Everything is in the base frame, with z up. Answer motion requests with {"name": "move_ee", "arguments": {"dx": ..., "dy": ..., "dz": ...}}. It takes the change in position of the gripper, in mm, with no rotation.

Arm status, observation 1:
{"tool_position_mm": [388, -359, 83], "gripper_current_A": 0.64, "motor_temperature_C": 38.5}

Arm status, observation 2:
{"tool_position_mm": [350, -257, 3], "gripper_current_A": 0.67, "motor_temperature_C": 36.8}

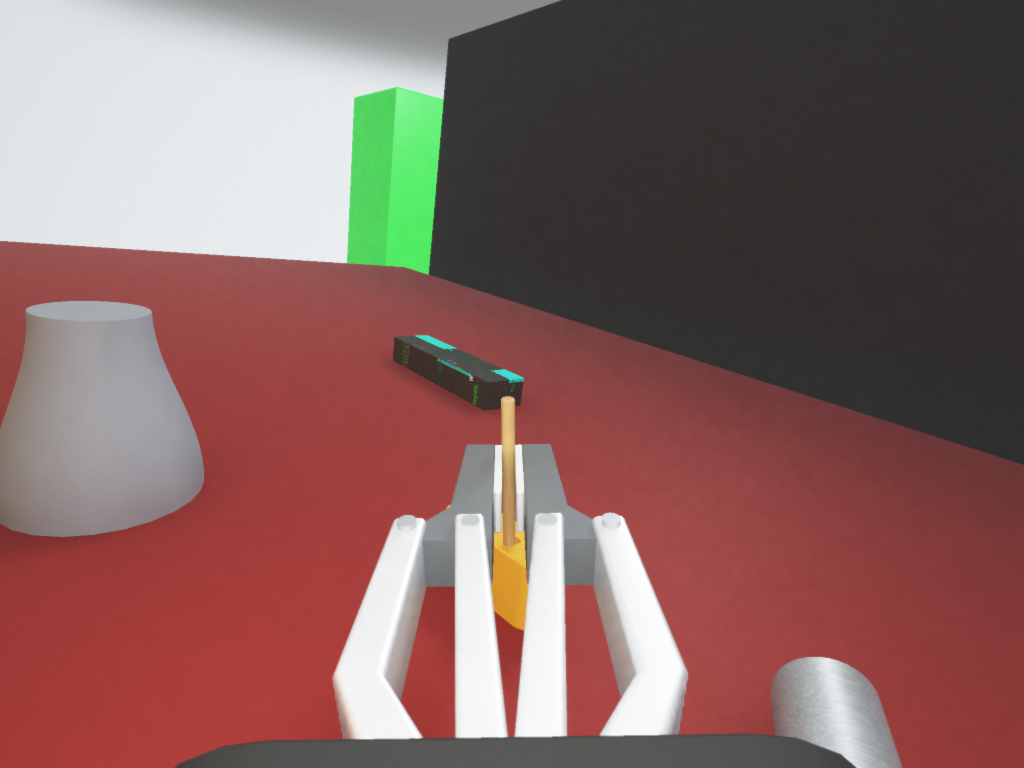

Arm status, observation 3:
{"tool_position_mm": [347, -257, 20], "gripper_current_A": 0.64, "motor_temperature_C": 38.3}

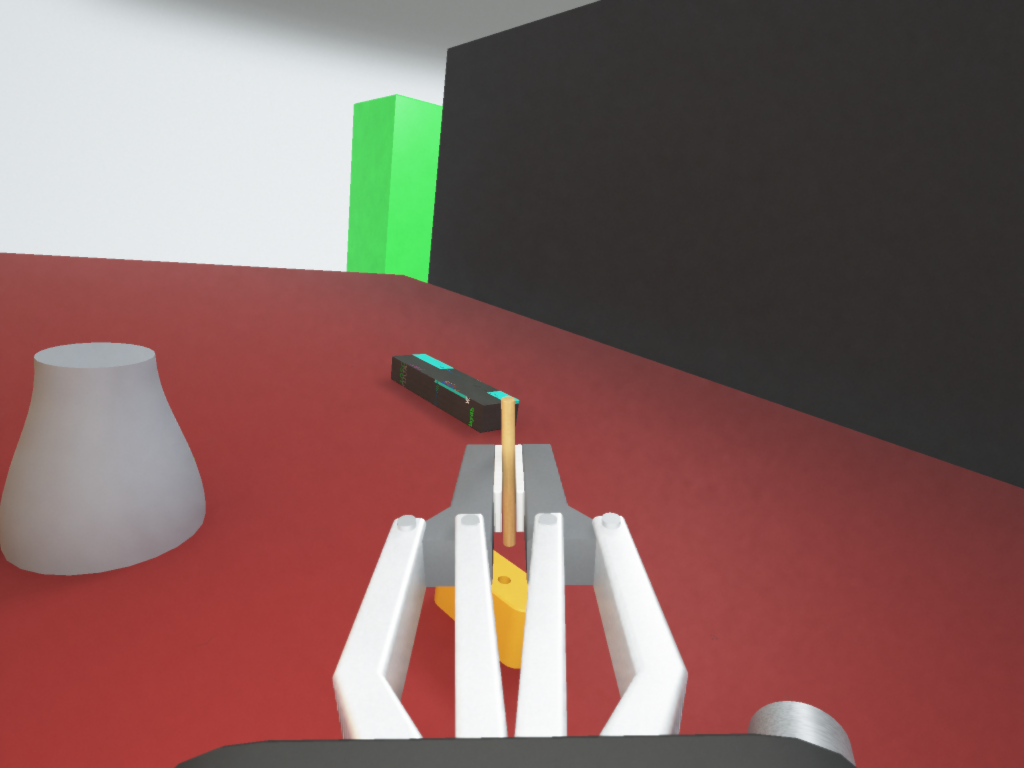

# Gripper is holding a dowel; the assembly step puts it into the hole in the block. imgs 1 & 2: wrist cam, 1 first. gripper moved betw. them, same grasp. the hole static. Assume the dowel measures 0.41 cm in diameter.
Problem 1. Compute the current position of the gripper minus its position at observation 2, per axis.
[-3, 0, 17]
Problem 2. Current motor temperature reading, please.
38.3 C
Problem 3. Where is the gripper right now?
[347, -257, 20]
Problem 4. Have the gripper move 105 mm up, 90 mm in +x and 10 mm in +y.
{"name": "move_ee", "arguments": {"dx": 90, "dy": 10, "dz": 105}}
